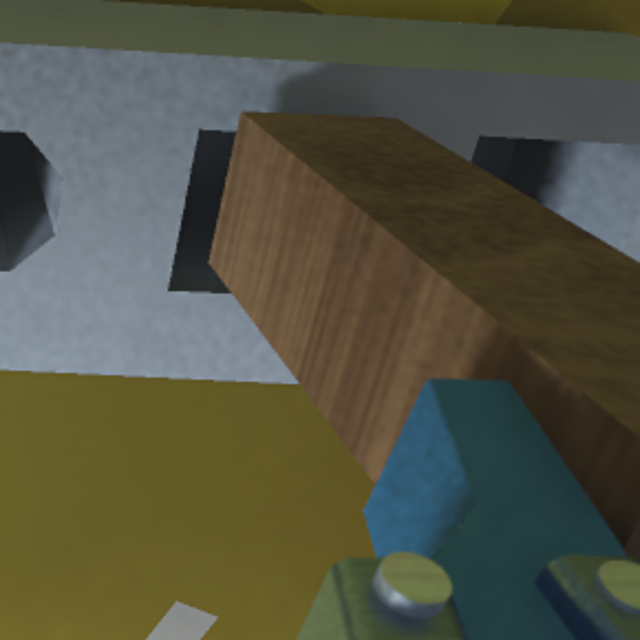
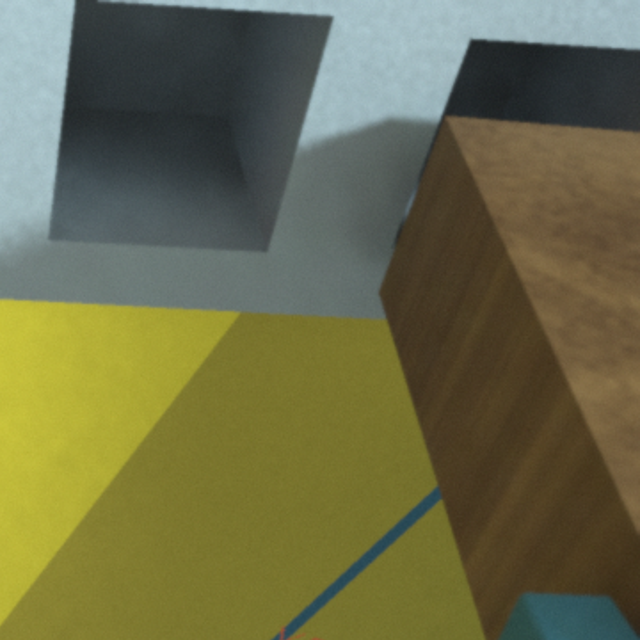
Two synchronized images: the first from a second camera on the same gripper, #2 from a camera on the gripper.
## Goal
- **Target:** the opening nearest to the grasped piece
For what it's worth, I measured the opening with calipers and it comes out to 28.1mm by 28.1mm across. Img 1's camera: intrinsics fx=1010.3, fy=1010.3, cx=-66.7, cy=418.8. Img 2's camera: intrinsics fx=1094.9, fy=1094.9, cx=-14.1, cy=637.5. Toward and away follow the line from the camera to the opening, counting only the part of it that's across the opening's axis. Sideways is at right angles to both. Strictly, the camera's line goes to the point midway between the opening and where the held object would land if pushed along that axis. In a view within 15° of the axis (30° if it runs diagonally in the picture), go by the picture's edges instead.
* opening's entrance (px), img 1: [265, 218]
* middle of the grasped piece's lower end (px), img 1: [299, 192]
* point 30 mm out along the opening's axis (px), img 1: [325, 291]
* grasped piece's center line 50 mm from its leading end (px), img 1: [454, 331]
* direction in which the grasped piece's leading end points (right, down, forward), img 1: [-0.06, -0.52, 0.85]
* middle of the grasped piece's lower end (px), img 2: [502, 217]
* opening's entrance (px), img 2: [532, 157]
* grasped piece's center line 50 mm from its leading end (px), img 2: [620, 467]
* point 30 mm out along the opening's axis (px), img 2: [615, 286]
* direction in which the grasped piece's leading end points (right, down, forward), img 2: [0.06, -0.77, 0.64]
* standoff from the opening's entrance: 4.5 mm
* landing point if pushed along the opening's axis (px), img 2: [492, 200]
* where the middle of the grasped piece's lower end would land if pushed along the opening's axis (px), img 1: [290, 183]
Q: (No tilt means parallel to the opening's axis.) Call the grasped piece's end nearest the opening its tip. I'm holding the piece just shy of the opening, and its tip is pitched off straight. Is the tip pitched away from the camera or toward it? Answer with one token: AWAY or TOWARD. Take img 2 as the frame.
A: AWAY
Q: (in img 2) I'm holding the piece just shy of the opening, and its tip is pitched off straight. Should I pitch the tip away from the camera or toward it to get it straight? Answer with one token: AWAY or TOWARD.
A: TOWARD
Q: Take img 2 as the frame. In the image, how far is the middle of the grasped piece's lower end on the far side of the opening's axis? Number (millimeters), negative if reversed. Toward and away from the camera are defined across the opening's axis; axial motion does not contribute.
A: 2.1
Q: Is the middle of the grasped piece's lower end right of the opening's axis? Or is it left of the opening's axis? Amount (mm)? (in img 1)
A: right, 3.2 mm
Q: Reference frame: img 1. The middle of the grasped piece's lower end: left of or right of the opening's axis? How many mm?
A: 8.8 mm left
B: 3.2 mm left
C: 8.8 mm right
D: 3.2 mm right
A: D
